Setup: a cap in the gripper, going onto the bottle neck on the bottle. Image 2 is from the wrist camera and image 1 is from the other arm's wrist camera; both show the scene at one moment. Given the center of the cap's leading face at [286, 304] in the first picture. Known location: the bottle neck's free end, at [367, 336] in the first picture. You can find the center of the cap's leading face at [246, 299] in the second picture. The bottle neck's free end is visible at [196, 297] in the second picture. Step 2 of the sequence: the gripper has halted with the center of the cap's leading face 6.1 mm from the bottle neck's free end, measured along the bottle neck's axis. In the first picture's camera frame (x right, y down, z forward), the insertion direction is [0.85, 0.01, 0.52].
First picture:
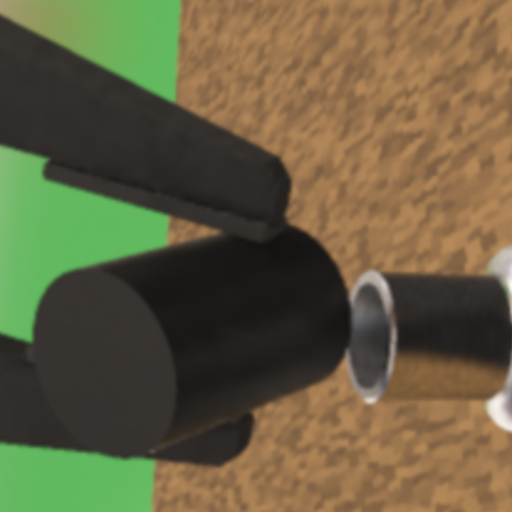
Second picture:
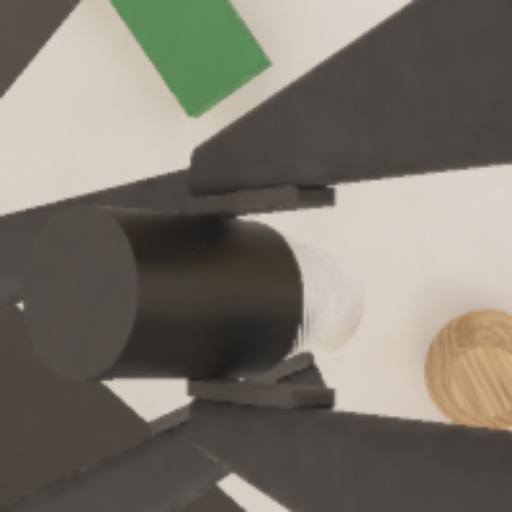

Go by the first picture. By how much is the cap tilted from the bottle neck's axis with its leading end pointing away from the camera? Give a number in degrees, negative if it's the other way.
+30

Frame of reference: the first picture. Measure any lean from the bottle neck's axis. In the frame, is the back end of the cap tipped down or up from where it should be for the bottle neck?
down

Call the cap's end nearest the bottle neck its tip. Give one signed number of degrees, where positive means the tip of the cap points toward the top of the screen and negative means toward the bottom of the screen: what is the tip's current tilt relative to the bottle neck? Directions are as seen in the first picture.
14

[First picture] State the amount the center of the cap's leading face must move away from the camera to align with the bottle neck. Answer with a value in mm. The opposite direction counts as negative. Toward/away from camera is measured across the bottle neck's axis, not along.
-6

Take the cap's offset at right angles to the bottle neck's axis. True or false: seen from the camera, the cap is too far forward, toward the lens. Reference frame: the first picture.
False

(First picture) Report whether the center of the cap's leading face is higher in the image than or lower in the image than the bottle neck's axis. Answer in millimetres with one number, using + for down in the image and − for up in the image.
-3

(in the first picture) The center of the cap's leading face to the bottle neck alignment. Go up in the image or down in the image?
down

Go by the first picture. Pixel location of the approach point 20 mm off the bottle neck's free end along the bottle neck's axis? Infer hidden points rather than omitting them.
[157, 334]

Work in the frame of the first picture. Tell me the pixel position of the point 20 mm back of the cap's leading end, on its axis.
[132, 355]

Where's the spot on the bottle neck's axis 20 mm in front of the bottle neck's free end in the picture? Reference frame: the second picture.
[151, 295]

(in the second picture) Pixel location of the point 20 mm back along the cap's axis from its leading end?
[105, 293]

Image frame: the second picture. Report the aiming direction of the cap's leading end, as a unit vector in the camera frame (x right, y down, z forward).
[0.67, 0.03, 0.75]

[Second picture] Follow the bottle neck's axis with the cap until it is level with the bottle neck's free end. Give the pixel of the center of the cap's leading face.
[256, 299]

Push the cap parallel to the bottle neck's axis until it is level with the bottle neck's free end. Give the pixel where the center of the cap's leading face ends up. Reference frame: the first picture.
[345, 305]

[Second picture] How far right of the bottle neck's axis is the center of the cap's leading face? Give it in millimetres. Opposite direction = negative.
+7

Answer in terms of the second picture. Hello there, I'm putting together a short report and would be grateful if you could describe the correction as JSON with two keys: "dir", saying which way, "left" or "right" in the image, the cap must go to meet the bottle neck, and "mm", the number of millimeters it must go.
{"dir": "left", "mm": 7}
